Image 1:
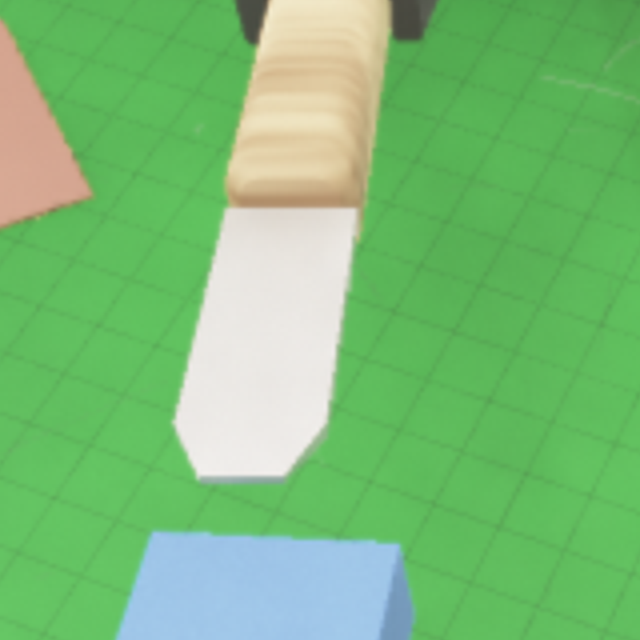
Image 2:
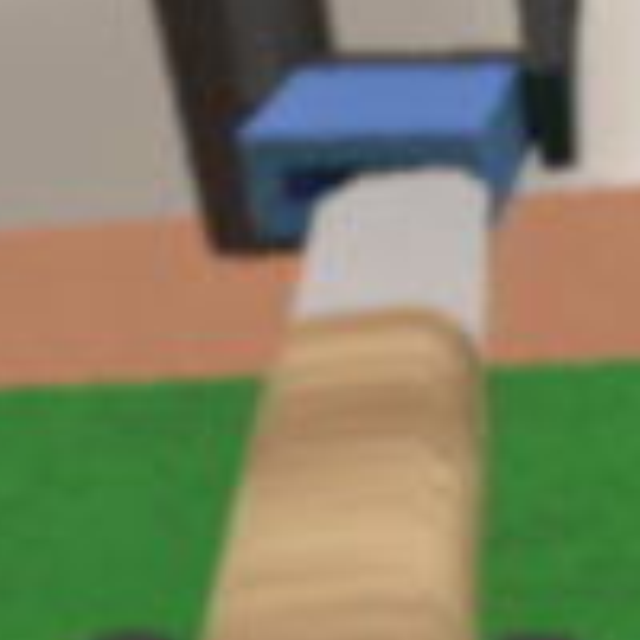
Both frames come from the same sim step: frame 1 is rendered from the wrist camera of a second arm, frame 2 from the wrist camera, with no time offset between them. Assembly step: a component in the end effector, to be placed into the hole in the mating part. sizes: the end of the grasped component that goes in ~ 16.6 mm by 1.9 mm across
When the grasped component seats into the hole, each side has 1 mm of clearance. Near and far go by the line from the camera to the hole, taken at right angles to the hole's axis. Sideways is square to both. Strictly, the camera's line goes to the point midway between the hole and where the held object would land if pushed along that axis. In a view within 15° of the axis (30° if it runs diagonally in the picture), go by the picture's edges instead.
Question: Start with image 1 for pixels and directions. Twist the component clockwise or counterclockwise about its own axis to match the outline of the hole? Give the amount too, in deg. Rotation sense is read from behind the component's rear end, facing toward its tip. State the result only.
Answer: Clockwise, 3°
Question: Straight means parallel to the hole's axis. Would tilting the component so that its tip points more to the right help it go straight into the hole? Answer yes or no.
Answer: no
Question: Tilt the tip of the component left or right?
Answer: Left
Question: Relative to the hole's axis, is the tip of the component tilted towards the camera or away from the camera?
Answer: Towards
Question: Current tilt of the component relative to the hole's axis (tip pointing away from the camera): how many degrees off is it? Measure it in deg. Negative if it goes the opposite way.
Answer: -7
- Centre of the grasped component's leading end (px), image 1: [241, 480]
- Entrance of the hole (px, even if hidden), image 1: [287, 571]
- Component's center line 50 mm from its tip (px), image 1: [293, 210]
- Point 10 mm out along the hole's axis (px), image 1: [307, 499]
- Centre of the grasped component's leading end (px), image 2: [408, 177]
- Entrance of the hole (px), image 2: [367, 185]
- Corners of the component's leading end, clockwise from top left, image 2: [363, 177], [451, 167], [453, 177], [365, 186]
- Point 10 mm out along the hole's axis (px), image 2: [349, 211]
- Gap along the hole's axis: 9.4 mm
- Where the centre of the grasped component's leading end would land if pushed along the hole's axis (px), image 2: [423, 153]
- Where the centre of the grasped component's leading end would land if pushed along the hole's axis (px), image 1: [221, 548]
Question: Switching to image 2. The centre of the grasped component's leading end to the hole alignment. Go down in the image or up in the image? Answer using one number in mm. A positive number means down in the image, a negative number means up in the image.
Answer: 3.3
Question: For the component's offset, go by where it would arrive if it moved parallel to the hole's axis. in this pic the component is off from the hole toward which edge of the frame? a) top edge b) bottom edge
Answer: a
